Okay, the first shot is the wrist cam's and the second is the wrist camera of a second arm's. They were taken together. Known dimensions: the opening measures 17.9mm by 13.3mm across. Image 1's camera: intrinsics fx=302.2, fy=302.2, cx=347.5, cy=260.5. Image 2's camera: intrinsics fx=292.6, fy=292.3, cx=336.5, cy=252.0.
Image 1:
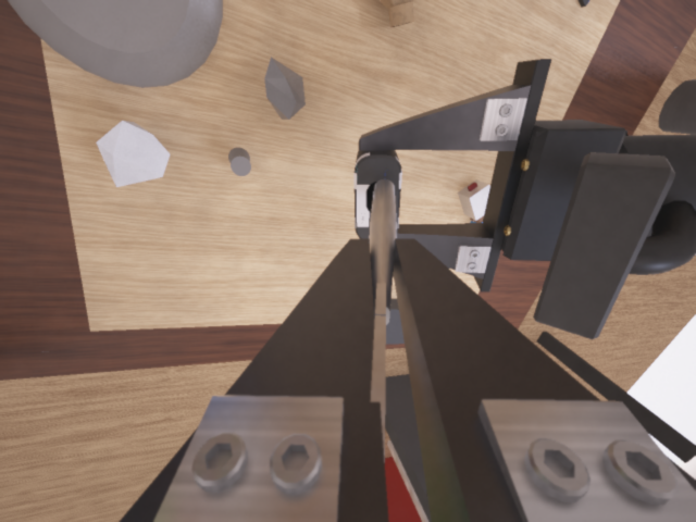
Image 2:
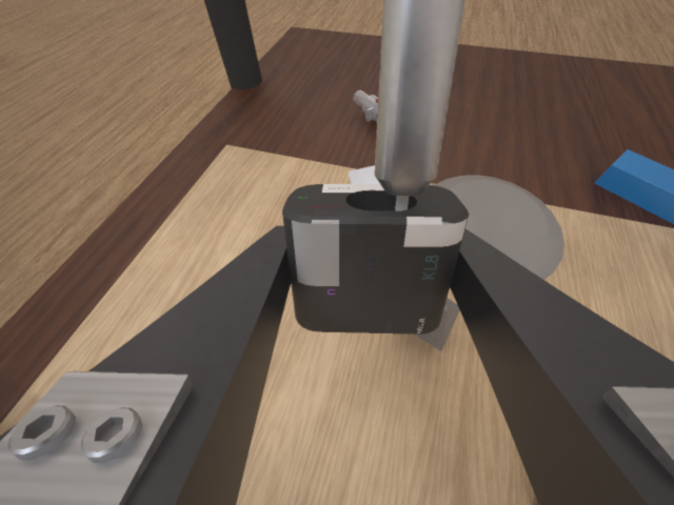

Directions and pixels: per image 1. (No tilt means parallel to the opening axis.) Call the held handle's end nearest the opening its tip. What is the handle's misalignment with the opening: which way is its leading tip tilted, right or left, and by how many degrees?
Right, 3 degrees

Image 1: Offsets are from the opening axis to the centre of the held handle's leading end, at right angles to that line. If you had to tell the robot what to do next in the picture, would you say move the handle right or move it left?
I'd say move it left.

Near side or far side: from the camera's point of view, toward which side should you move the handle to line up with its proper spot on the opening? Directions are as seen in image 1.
Far side

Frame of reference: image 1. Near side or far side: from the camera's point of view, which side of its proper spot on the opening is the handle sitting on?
Near side
